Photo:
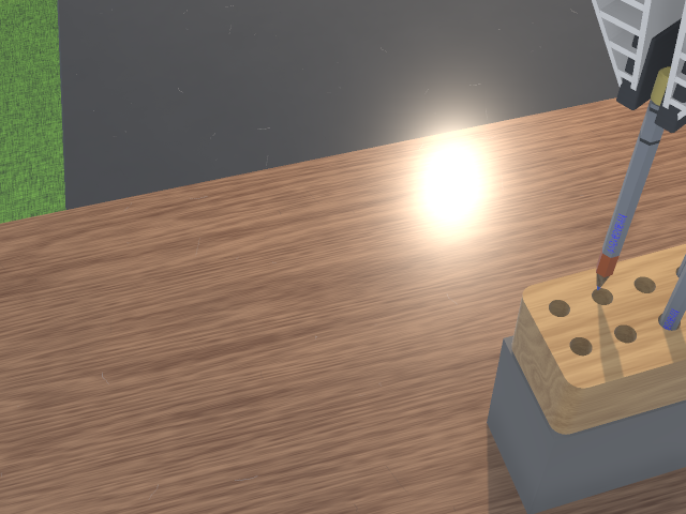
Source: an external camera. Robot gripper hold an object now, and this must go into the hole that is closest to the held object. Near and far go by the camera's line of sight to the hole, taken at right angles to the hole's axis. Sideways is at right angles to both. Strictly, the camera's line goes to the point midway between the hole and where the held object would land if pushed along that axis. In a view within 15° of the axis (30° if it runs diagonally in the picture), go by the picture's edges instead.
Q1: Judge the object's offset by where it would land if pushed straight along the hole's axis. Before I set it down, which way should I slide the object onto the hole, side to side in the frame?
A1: Right
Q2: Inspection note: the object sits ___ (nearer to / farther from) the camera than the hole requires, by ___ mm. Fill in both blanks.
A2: Farther from, 1.3 mm
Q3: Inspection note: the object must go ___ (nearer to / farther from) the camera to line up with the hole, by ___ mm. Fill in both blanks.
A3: Nearer to, 1.3 mm
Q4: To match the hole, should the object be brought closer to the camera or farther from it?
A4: Closer
